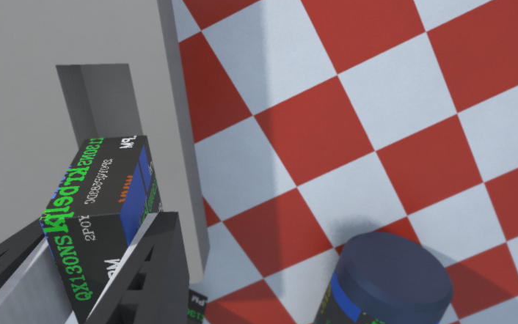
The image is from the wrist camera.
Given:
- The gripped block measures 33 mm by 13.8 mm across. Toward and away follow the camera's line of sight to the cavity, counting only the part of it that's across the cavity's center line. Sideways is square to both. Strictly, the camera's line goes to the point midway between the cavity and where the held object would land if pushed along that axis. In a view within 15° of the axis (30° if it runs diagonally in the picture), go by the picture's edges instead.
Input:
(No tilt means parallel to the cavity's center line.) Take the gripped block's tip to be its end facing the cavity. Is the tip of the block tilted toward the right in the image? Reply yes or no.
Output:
no

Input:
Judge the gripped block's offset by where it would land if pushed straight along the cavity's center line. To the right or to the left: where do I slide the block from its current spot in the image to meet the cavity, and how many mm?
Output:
To the left, 13.3 mm

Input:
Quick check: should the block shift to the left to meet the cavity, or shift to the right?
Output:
It should shift to the left.

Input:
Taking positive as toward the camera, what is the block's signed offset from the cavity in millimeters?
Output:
-1.3 mm

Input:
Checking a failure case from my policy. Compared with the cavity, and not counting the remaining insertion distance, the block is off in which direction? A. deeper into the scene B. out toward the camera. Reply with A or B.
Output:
A
